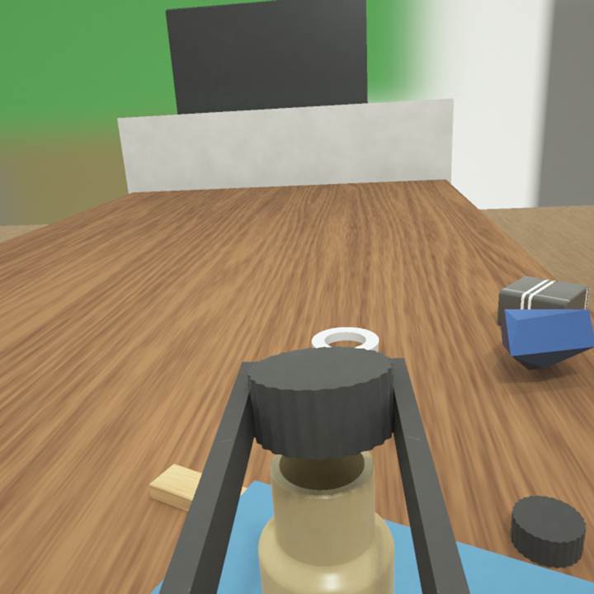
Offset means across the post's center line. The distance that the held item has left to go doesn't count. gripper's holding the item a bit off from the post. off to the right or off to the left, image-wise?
to the right

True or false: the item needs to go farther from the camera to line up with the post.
True

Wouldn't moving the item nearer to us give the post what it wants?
No

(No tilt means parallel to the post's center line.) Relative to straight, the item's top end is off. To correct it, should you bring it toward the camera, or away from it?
toward

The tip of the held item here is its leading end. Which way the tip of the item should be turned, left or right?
It should be turned to the left.
